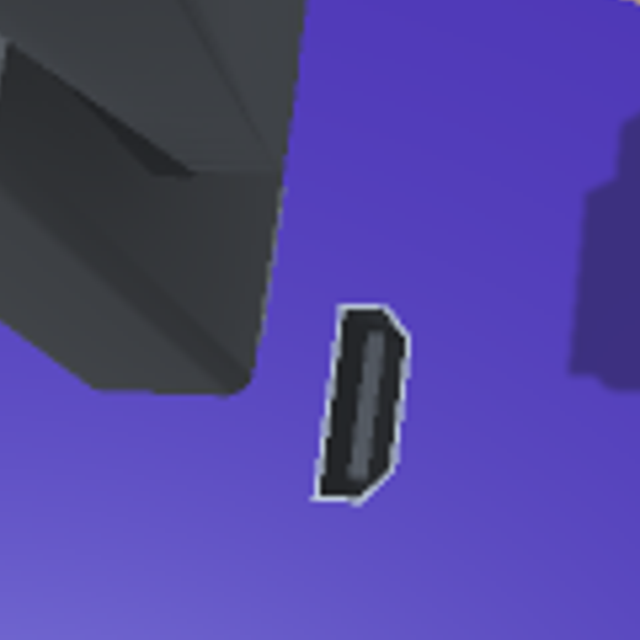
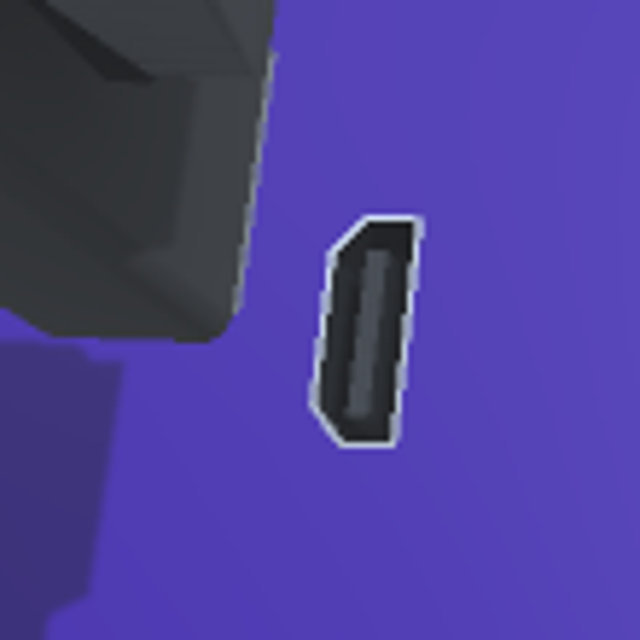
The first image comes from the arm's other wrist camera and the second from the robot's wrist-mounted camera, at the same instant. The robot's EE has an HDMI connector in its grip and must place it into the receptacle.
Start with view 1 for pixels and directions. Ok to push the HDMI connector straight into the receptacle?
Yes. It's lined up and straight, so slide it straight in.
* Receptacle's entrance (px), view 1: (365, 402)
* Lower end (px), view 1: (237, 263)
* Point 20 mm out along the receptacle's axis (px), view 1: (301, 334)
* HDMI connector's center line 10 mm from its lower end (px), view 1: (191, 212)
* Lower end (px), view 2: (215, 181)
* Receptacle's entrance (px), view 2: (364, 329)
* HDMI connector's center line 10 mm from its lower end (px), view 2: (158, 125)
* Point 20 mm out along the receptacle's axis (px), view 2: (290, 255)
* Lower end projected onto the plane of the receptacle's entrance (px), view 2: (364, 330)
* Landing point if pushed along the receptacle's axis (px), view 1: (365, 401)

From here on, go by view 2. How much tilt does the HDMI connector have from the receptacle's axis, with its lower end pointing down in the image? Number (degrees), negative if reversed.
0
